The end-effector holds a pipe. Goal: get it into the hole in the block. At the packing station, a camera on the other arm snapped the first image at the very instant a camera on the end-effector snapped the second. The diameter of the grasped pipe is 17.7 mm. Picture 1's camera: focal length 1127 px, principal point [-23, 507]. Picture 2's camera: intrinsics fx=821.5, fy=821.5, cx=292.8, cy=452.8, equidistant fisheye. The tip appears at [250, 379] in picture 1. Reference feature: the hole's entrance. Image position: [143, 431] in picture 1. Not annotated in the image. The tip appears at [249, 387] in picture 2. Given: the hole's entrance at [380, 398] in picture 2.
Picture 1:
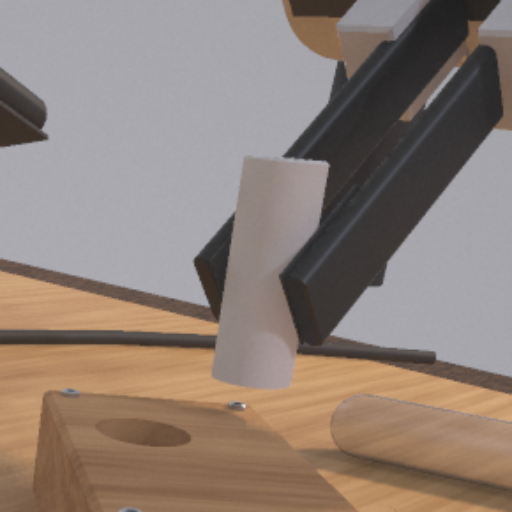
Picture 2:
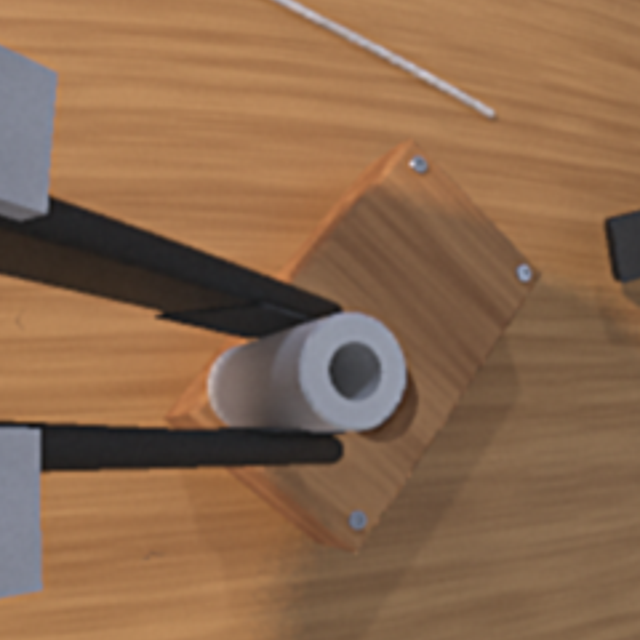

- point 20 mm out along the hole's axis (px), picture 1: [157, 337]
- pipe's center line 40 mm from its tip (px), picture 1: [280, 196]
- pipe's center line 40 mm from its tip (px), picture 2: [333, 374]
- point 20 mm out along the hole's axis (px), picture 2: [426, 392]
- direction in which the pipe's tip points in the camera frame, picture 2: [-0.38, -0.02, 0.93]
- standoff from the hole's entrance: 8.2 mm
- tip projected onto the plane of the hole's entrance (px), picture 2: [236, 390]
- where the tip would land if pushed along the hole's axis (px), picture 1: [244, 414]
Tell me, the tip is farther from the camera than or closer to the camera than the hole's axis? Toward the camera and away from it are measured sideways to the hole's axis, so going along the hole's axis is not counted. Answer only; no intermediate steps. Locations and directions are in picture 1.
farther
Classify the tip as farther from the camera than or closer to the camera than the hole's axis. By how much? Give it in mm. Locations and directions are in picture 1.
farther, 27.3 mm
